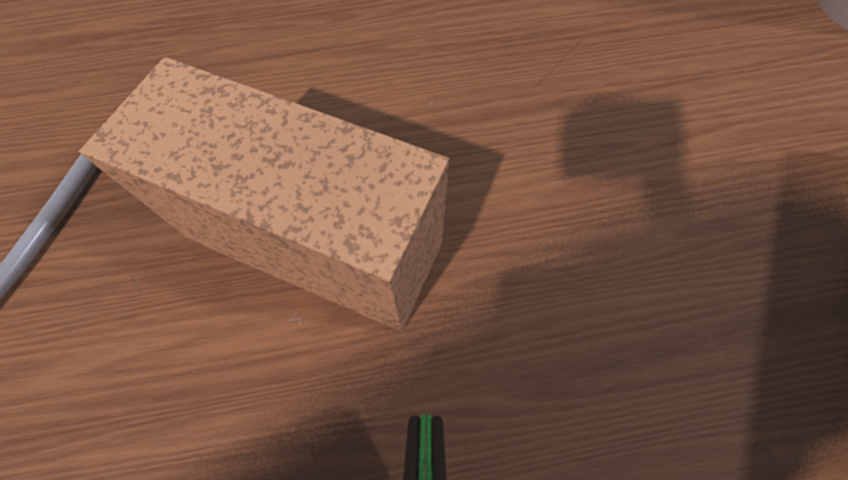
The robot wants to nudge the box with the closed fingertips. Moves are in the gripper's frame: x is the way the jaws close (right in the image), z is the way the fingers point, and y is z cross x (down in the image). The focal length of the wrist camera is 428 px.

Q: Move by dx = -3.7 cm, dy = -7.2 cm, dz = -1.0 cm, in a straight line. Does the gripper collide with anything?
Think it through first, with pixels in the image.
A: Path of the gripper's tip: (425, 451) to (244, 142)
Height above the table: 1.6 cm to 6.1 cm
After 3.9 cm, a finger hits the box at (361, 278).
Answer: Yes

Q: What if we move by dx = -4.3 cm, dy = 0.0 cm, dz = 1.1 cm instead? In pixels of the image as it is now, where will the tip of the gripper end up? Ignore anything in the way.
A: (266, 423)
